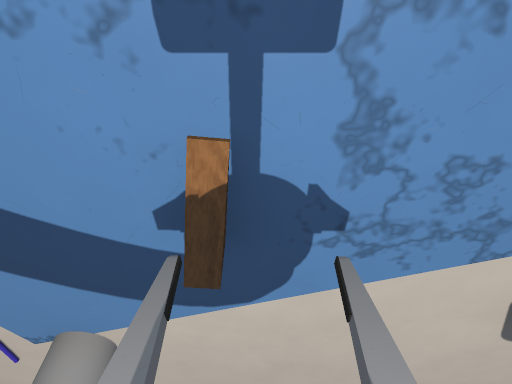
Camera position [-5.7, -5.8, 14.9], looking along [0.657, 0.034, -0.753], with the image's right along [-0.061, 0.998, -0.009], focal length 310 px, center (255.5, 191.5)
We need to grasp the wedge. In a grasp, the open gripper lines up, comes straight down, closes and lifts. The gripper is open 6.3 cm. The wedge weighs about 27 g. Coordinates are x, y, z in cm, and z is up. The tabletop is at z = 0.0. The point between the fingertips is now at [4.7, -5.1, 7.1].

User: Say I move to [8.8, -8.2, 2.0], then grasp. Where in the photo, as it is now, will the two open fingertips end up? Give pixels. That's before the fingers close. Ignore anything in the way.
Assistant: [153, 229] and [254, 230]

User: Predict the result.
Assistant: It's held firmly, and lifts cleanly.

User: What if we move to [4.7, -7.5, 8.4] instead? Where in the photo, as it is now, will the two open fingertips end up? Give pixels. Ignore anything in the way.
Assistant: [112, 283] and [279, 285]
